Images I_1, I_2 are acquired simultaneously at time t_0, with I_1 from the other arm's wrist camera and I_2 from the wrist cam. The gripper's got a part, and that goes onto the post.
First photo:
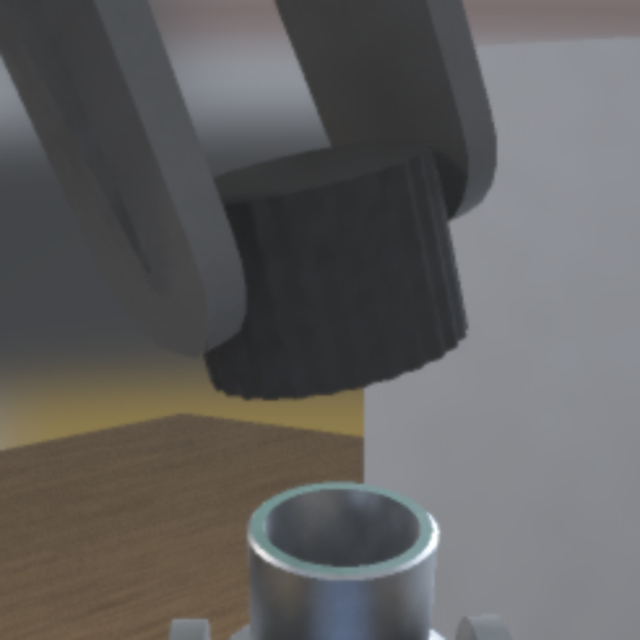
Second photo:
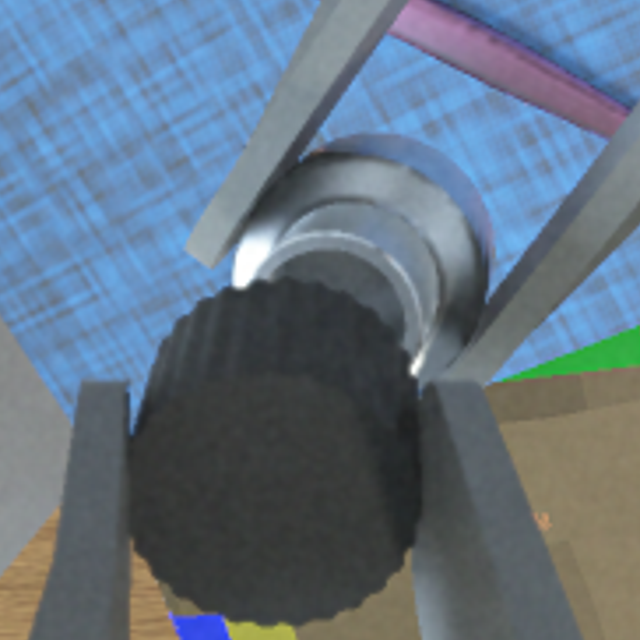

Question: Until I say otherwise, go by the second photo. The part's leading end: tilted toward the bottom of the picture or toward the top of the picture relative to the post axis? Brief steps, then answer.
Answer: Leading end at [283, 401]
10 mm back along its center line: [275, 459]
If it were straight, that would be at [260, 437]
The difference has a component of 21.4 px toward the bottom of the picture
At about 11.25 px/mm, that's 21.4 / 11.25 = 1.9 mm
Its tail end leans asin(1.9 / 10) = 11° that way, so its leading end points toward the top of the picture
Answer: Up
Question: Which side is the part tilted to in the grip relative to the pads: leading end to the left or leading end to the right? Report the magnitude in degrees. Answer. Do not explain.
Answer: Right, 7 degrees
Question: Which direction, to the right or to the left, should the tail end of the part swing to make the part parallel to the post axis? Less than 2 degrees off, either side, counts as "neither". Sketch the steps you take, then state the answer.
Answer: Leading end at [283, 401]
10 mm back along its center line: [275, 459]
If it were straight, that would be at [260, 437]
The difference has a component of 15.3 px to the right
At about 11.69 px/mm, that's 15.3 / 11.69 = 1.3 mm
Its tail end leans asin(1.3 / 10) = 7° that way, so its leading end points to the left
Answer: Left
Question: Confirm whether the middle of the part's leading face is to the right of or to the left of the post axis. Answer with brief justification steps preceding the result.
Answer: Leading end at [283, 401], post at [329, 324]
Gap along the axis ≈ 17.3 mm
Pushed straight on, it lands at [317, 348]
Its miss has a component of 11.2 px to the left
Scale that way ≈ 9.9 px/mm
Offset = 11.2 / 9.9 = 1.1 mm
Answer: Left
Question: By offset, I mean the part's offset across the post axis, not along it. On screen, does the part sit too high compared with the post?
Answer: No
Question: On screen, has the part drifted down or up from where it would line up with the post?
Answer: Down
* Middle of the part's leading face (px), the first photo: [338, 350]
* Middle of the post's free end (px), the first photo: [342, 525]
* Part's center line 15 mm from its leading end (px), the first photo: [302, 194]
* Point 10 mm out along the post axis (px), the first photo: [344, 433]
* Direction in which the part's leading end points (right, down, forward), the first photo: [0.23, 0.86, 0.46]
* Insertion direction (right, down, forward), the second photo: [0.23, -0.25, 0.94]
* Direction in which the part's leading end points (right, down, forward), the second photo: [0.10, -0.44, 0.89]
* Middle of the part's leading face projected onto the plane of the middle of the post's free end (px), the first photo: [335, 511]
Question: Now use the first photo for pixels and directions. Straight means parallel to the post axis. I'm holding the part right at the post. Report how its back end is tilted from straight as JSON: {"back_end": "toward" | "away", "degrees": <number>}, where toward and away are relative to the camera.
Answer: {"back_end": "away", "degrees": 4}
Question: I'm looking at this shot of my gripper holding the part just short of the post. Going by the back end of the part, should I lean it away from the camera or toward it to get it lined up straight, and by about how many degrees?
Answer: Toward the camera, 4°
